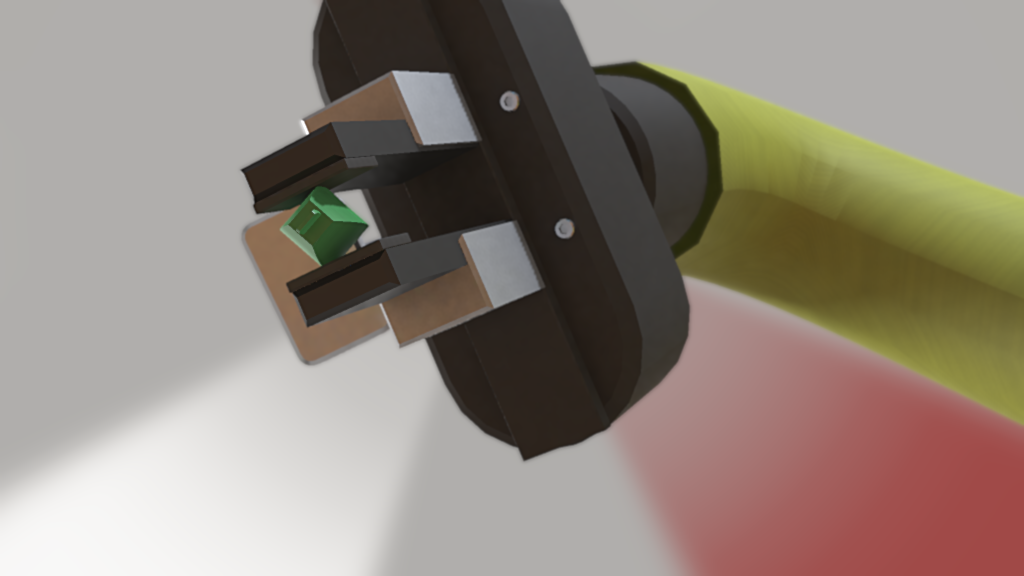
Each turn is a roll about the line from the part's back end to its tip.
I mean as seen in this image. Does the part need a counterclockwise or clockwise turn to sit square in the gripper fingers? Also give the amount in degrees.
26° clockwise
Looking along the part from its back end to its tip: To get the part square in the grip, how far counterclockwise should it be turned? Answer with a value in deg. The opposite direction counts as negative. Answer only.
26
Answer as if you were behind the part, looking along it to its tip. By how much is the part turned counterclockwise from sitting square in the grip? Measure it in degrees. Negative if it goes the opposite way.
-26
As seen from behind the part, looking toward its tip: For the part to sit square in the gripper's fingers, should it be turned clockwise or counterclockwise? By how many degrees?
26° counterclockwise
